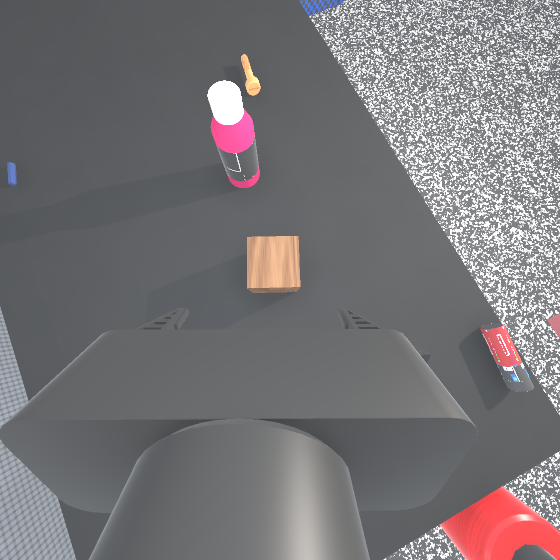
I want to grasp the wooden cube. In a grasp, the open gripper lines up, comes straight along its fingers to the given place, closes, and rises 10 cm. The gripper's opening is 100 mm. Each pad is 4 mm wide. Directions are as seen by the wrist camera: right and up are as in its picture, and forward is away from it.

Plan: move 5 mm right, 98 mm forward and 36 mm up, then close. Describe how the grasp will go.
It's held firmly, and lifts cleanly.
